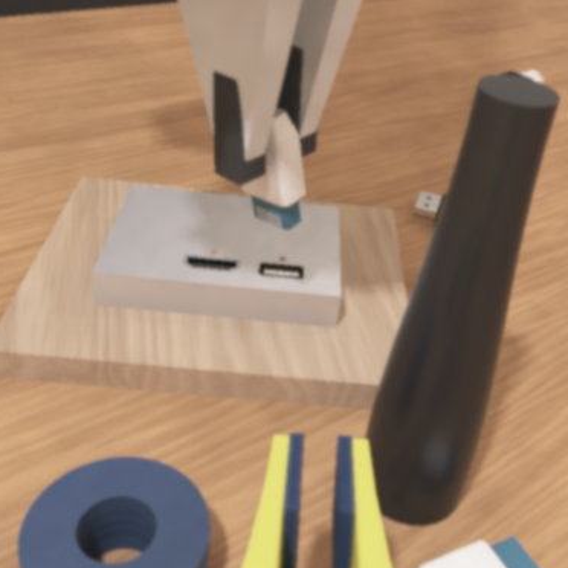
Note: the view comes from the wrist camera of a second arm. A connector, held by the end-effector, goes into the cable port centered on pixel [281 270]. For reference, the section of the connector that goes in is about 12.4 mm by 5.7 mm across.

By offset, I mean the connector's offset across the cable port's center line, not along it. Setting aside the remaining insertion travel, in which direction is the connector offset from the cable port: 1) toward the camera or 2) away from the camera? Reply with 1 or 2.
1

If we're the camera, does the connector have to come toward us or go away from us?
away from us

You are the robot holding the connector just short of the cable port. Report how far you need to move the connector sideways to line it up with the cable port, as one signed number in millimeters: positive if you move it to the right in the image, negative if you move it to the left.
+2 mm

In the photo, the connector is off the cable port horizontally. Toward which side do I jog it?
The right side

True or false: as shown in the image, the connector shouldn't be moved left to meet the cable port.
True

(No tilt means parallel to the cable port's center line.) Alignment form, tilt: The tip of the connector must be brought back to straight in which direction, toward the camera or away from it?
The tip must be brought back 3° toward the camera.

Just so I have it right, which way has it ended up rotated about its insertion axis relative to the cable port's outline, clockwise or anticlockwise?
Clockwise

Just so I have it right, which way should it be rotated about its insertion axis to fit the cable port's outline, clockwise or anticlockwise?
Anticlockwise

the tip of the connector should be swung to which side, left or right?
left

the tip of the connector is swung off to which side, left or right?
right

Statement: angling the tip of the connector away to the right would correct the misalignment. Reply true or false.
false
